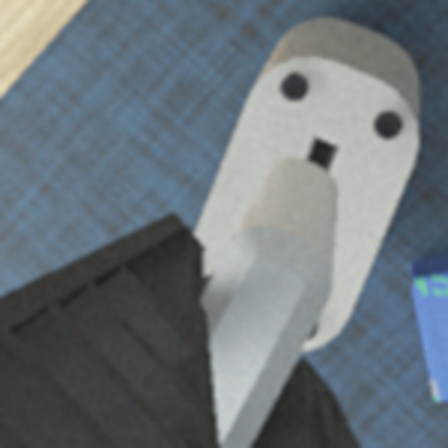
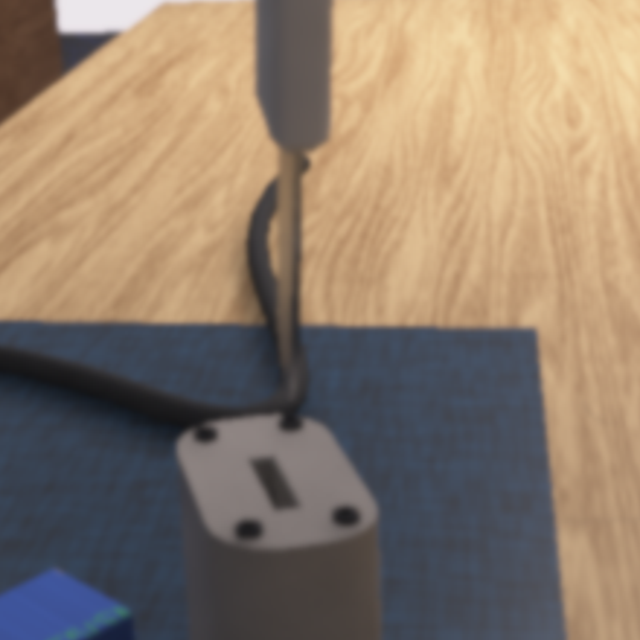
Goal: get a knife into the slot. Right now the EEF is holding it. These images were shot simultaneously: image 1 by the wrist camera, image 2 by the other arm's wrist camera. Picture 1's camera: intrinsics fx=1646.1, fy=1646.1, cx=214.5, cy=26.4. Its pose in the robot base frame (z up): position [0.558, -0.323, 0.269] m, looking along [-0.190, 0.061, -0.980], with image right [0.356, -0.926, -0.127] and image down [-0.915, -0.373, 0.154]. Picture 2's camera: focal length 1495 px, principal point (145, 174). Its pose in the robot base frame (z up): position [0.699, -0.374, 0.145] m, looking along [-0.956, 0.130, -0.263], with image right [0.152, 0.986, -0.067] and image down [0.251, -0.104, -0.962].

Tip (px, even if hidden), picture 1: (281, 211)
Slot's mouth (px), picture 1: (306, 194)
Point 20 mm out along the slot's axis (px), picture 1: (295, 232)
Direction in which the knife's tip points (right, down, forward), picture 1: [0.08, 0.00, 1.00]
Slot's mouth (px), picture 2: (273, 482)
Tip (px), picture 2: (287, 385)
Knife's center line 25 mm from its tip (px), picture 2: (289, 236)
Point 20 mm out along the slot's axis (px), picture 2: (267, 360)
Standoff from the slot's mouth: 16.0 mm
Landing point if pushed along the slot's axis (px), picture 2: (292, 482)
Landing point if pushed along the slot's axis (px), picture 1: (291, 182)
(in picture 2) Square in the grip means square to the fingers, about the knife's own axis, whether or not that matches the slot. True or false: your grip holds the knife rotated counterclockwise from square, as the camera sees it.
True
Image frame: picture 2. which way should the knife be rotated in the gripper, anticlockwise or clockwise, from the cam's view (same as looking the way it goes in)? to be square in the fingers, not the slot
clockwise
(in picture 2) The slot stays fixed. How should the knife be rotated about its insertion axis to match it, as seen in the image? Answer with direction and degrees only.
counterclockwise 6 degrees
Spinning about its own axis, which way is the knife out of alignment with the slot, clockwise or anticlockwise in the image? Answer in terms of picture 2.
It's out clockwise.
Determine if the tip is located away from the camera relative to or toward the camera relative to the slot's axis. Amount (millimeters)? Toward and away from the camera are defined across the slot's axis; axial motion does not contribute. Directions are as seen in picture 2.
Toward, 0.2 mm
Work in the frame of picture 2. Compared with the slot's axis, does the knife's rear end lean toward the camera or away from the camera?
Toward
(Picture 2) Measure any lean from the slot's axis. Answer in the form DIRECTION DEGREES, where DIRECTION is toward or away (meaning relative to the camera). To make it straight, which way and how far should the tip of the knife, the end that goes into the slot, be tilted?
toward 9
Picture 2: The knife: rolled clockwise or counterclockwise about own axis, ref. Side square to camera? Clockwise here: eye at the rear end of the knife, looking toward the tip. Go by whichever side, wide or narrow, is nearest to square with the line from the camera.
Counterclockwise
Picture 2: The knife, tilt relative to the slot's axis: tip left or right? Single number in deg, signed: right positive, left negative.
-3
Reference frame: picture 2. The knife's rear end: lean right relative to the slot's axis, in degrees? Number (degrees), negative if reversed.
3
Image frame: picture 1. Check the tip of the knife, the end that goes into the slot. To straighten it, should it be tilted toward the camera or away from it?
Toward the camera
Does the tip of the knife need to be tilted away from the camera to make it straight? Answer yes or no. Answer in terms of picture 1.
no
